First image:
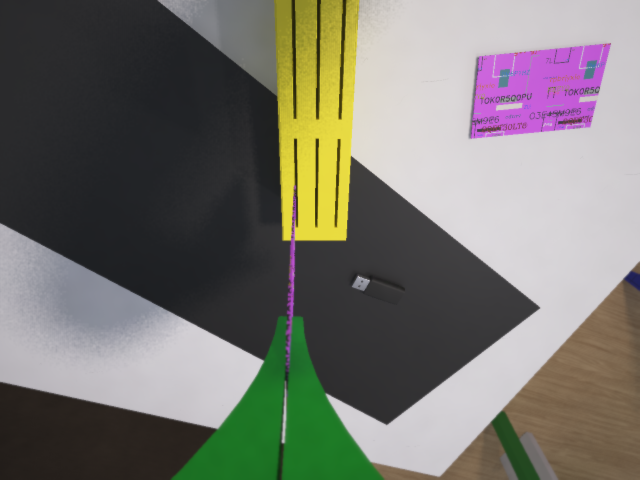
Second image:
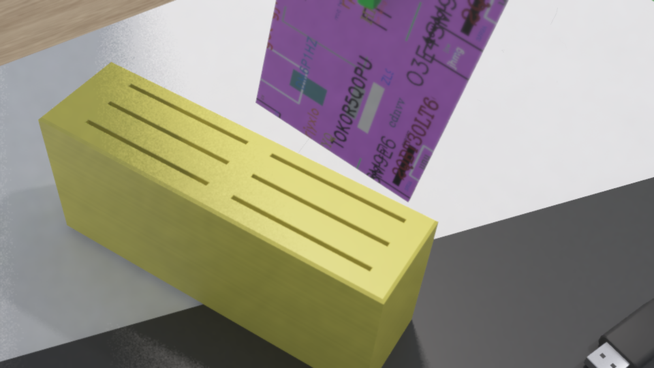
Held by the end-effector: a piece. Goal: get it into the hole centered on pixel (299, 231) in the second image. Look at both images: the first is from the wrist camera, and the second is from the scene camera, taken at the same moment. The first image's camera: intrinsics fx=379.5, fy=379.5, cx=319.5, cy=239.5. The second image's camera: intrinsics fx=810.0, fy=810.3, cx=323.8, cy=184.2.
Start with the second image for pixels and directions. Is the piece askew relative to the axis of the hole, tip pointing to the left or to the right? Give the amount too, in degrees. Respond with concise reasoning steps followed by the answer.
Tip at [330, 151]
50 mm back along its center line: [373, 22]
If it were straight, that would be at [345, 9]
The difference has a component of 28.5 px to the right
At about 4.12 px/mm, that's 28.5 / 4.12 = 6.9 mm
Its rear end leans asin(6.9 / 50) = 8° that way, so its tip points to the left
Answer: 8° left
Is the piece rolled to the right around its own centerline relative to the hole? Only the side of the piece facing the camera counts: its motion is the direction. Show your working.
Across its tip, its midline runs from [259, 104] to [404, 199]
Matched to the hole, that would run from [258, 106] to [405, 197]
So it's rolled about 2° to the left
Answer: no
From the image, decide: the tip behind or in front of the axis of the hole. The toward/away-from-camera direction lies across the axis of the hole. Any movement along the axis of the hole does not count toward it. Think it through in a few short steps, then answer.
The second image: tip at [330, 151], hole at [299, 231]
The first image: tip at [294, 233], hole at [296, 185]
Let g be the gap along the axis, d the offset away from the second image's camera, and s the offset to the right in the second image
s ≈ 7.4 mm
In the second image it looks 24.0 mm out along the axis: 0.62 g + 0.79 d - 0.02 s = 24.0
In the first image it looks 23.3 mm out along the axis: 0.35 g - 0.5 d + 0.79 s = 23.3
Solving: g = 44.1 mm, d = -4.0 mm
Answer: in front
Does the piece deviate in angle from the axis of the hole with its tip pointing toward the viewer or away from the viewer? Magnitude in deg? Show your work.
If it were straight, the piece would be seen about 44° from end-on
It's seen about 41° from end-on
Its rear end leans 44 - 41 = 3° toward the viewer, so its tip points away from the viewer
Answer: 3° away
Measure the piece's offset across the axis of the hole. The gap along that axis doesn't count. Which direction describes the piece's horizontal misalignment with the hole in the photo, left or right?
Right
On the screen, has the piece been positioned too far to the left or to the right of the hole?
It has been positioned too far to the right.
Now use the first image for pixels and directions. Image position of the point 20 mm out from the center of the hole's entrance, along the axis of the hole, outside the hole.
[295, 198]
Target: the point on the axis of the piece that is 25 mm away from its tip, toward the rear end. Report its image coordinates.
[292, 267]
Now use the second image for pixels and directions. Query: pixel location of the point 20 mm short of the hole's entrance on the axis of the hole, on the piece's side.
[302, 192]
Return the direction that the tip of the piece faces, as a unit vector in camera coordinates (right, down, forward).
[-0.20, 0.59, 0.79]
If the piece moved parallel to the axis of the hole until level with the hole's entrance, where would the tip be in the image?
[320, 243]
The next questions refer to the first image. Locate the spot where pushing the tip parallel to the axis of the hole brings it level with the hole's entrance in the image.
[296, 199]
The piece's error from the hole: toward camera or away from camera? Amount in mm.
Away from camera, 8.4 mm.
